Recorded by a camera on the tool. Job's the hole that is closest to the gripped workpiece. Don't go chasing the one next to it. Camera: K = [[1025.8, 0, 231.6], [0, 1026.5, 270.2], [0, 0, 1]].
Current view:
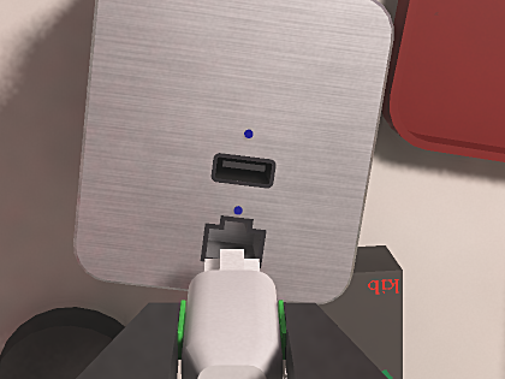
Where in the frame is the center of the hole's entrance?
[233, 245]
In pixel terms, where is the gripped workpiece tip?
[232, 272]
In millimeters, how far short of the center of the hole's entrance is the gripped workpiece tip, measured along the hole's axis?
15 mm
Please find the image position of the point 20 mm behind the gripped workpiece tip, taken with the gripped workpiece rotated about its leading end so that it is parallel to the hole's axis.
[236, 302]
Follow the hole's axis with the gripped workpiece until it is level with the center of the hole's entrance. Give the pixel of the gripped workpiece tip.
[229, 252]
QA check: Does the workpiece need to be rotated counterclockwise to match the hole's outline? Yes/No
No
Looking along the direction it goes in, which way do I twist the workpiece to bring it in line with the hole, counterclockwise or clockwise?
Twist it 8° clockwise.
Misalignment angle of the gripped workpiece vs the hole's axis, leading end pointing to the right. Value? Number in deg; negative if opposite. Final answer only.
3
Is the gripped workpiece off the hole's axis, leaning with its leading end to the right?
Yes
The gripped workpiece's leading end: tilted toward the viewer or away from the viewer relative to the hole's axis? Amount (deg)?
4° toward
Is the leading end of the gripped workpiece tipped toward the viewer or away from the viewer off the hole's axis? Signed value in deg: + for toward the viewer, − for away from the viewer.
4
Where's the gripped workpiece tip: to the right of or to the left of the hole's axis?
Left
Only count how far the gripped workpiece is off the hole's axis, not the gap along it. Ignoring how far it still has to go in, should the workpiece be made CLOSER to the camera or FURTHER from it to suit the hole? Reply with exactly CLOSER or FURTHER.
CLOSER
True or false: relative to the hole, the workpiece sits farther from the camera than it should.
True
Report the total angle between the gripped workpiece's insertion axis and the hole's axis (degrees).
5
